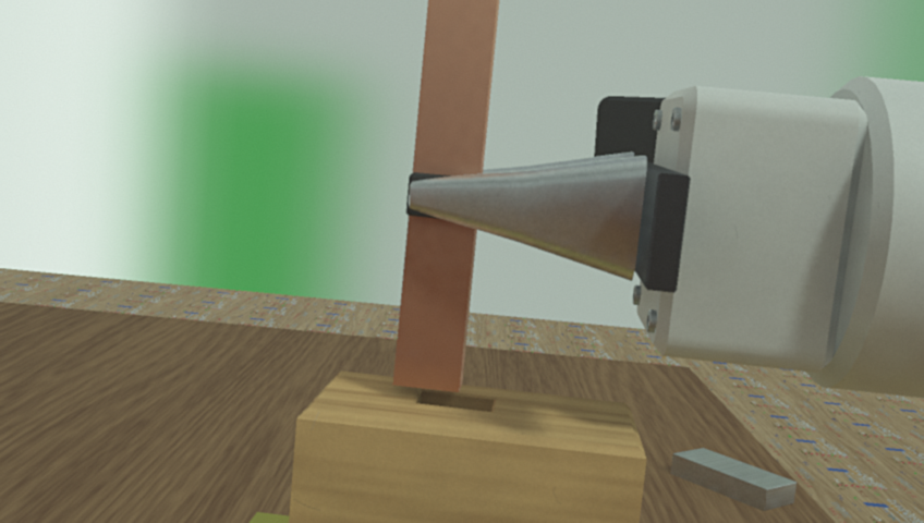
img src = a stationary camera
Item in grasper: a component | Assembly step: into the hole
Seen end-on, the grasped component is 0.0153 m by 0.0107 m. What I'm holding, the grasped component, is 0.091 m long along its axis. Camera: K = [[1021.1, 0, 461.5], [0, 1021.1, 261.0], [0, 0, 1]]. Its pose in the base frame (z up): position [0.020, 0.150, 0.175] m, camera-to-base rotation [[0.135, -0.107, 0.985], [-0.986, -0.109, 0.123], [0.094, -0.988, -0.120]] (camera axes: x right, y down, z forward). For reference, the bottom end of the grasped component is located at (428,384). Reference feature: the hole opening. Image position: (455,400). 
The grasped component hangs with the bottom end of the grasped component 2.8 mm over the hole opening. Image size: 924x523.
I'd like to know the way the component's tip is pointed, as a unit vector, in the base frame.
[-0.03, 0.00, -1.00]
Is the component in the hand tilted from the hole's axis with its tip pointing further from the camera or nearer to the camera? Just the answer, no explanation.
Nearer
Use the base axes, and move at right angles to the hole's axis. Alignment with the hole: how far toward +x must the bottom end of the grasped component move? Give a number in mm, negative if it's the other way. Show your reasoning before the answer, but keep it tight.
Move to the right ≈ 6.7 mm, along [0.13, -0.99, 0.00]
Move further from the camera ≈ -1.5 mm, along [0.99, 0.13, 0.00]
x: 6.7 × 0.13 + -1.5 × 0.99 = -0.6 mm
=> -0.6
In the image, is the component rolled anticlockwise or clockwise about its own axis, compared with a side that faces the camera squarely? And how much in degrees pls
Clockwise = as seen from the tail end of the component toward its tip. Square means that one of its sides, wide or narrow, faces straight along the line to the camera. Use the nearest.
5 deg clockwise
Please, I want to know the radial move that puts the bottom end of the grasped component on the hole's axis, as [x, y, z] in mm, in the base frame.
[-0.6, -6.9, 0.0]
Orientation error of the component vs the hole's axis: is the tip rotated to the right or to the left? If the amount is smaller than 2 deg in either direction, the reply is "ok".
ok
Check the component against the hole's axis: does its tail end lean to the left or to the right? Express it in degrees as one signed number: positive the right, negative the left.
0
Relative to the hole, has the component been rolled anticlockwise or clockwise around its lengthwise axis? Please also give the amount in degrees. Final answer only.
0 deg
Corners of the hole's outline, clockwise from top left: (422,389), (494,397), (491,411), (415,402)
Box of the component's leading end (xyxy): [392, 376, 462, 392]
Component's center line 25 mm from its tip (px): (438,278)
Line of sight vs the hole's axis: 75 deg
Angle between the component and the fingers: 90 deg
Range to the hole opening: 24.0 cm
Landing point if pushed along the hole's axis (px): (427,395)
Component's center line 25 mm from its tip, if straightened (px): (438,278)
